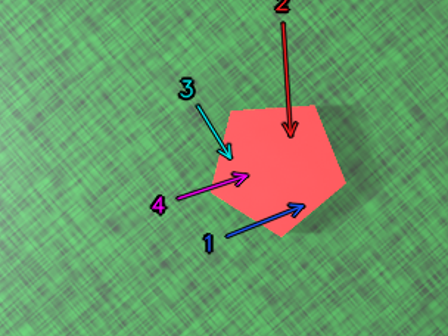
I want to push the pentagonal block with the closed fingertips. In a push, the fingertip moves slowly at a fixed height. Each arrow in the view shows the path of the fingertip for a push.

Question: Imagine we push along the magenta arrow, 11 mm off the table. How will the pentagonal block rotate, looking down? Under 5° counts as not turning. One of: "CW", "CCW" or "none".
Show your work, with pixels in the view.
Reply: The push goes from (177, 198) to (246, 175).
In the view, it goes mostly right.
The center of mass is at (275, 165).
The push's line passes through the center of mass.
Pushing right, through the center of mass, slides it with almost no turn.
Answer: none
